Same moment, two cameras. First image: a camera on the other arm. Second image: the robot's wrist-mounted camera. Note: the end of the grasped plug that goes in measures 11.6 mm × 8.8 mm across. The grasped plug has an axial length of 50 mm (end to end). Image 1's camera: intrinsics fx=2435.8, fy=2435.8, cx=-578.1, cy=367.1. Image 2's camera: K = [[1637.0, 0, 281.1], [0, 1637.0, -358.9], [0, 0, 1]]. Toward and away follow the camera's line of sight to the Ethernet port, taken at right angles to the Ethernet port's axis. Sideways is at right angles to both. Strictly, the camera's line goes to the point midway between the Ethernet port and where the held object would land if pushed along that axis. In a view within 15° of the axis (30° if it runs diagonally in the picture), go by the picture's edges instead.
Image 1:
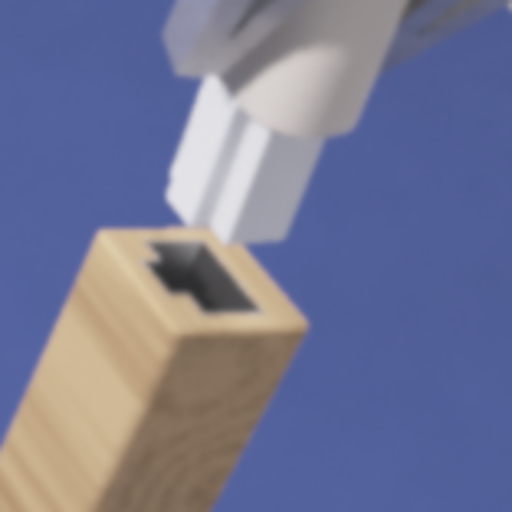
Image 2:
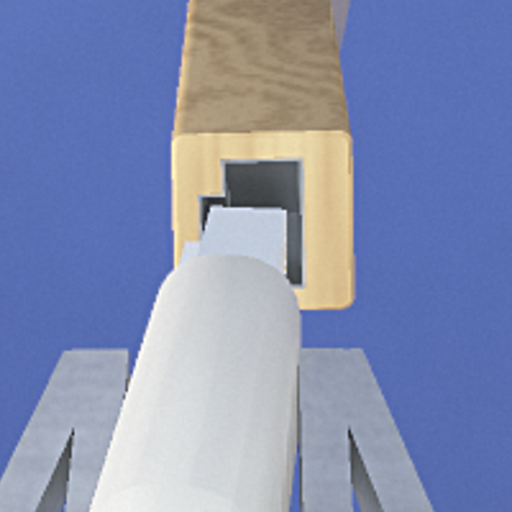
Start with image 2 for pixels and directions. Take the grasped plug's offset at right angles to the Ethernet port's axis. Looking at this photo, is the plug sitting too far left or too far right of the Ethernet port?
It's sitting too far left.
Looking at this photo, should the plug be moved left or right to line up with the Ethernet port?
It should be moved right.
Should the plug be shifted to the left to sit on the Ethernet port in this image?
No
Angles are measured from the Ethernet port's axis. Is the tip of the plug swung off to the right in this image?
Yes.
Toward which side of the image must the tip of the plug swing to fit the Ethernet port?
Left
